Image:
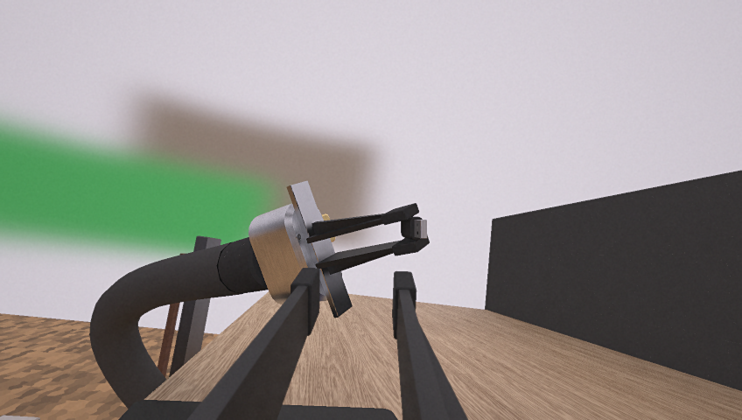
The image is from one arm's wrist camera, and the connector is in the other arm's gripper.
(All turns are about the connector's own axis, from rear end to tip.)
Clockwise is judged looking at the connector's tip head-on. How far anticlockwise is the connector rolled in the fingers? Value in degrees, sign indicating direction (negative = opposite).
-19
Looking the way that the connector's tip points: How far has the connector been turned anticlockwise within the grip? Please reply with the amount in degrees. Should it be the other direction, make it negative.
19
